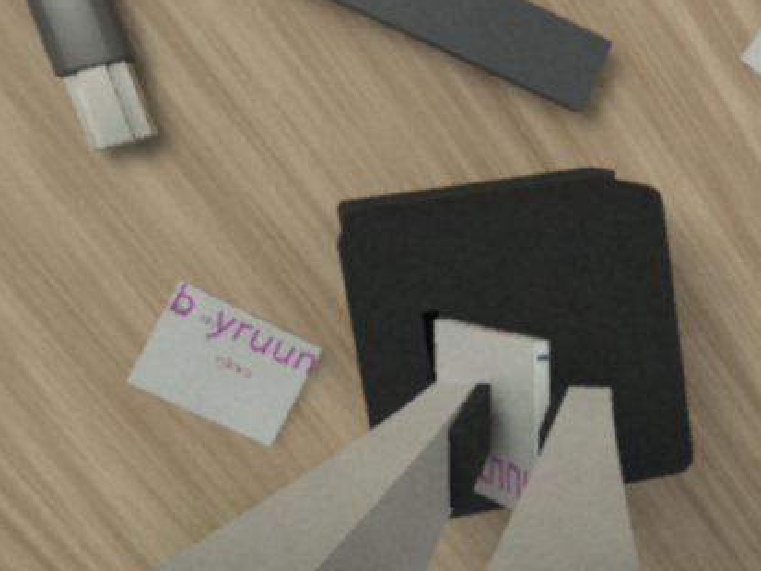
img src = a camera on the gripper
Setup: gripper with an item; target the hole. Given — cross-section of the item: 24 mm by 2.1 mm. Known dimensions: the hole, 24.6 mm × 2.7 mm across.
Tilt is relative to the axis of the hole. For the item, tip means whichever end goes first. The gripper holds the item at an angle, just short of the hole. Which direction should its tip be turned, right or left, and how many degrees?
Right, 21 degrees
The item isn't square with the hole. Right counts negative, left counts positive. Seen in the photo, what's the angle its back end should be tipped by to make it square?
21°
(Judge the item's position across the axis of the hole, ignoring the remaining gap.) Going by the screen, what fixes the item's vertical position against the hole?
Bring it lower
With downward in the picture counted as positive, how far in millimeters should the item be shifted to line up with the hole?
+1 mm
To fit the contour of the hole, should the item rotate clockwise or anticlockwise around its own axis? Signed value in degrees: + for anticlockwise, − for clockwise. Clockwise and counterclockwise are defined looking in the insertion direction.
8
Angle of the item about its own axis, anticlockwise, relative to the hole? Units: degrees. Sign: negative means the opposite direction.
-8
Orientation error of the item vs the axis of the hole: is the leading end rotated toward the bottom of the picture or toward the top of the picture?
Down
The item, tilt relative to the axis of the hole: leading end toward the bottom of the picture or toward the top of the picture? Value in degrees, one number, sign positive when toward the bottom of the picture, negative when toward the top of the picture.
3
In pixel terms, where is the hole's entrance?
(441, 383)
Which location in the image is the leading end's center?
(442, 396)
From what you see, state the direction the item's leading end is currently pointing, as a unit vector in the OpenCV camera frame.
[-0.57, -0.09, 0.82]
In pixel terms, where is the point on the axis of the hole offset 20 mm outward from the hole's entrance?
(449, 412)
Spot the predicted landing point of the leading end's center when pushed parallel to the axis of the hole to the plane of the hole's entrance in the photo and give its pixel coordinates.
(438, 379)
